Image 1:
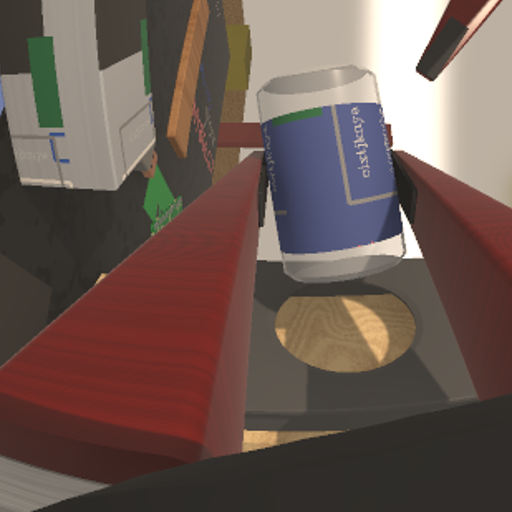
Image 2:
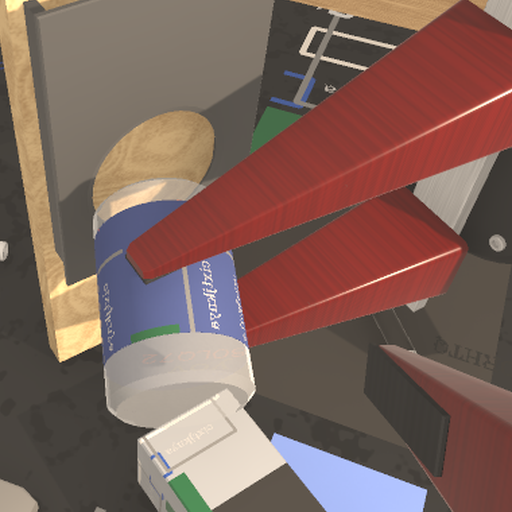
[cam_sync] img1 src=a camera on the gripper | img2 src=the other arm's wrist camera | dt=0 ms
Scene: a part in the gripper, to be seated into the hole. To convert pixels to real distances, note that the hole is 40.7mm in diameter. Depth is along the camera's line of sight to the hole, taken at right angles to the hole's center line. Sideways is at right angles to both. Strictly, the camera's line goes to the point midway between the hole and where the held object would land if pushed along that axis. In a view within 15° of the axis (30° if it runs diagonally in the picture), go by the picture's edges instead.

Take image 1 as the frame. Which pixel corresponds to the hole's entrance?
(345, 318)
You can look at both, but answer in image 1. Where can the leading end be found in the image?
(346, 267)
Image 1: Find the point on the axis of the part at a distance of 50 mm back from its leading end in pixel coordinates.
(318, 97)
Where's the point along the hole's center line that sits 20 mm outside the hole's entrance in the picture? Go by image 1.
(349, 263)
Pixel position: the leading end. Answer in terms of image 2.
(158, 212)
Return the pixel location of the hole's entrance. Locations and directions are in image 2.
(157, 174)
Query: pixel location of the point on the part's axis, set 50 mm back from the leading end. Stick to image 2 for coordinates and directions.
(179, 386)
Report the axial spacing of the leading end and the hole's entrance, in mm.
13.0 mm
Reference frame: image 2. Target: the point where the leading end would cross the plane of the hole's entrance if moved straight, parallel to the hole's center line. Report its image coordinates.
(134, 183)
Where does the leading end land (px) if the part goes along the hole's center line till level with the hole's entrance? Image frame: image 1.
(344, 301)
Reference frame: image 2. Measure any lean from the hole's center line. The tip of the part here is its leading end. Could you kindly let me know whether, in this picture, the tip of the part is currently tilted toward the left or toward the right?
The tip is tilted toward the right.
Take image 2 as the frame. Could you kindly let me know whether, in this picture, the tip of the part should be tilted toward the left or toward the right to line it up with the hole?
The tip should be tilted toward the left.
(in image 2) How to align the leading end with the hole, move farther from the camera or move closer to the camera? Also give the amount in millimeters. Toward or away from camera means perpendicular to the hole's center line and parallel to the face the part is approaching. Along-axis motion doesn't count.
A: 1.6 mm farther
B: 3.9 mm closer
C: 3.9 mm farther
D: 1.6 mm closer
C
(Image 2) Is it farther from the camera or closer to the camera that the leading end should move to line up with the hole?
farther
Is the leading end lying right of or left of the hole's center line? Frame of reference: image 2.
left
